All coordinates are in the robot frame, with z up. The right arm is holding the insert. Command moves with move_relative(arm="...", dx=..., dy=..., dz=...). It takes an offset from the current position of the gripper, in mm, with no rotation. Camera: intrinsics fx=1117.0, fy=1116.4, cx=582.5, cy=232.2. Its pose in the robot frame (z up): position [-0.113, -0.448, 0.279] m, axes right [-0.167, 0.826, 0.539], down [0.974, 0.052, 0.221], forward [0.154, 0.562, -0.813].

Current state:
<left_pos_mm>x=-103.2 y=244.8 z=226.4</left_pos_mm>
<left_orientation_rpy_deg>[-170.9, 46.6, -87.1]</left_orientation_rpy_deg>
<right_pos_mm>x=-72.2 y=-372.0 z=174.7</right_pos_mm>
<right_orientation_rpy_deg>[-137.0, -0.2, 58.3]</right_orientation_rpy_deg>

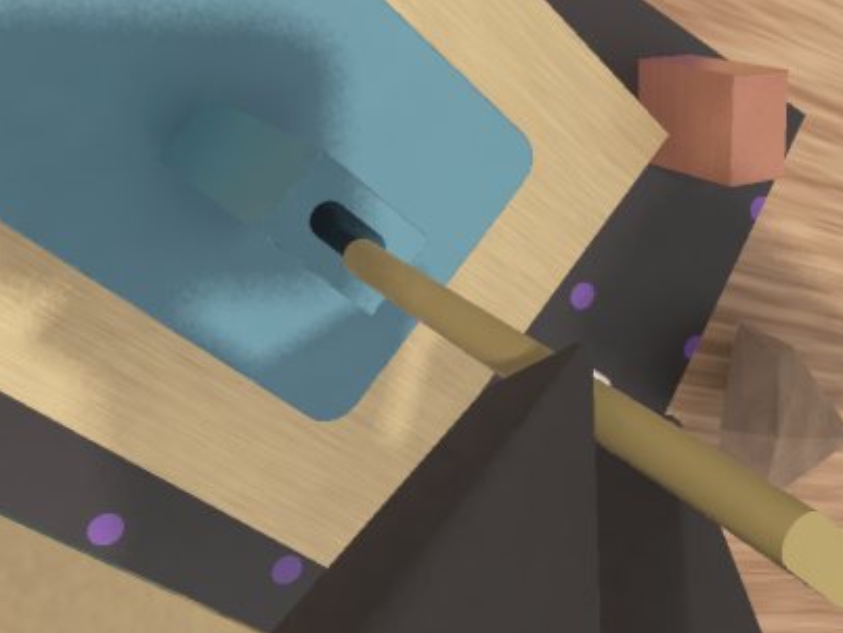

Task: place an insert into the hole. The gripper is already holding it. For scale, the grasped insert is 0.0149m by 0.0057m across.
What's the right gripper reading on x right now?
-72.2 mm
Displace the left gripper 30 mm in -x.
move_relative(arm="left", dx=-30.0, dy=0.0, dz=0.0)
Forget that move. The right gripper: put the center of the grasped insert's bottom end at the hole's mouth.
move_relative(arm="right", dx=-1.9, dy=1.2, dz=-17.8)
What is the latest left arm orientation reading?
[-170.9, 46.6, -87.1]
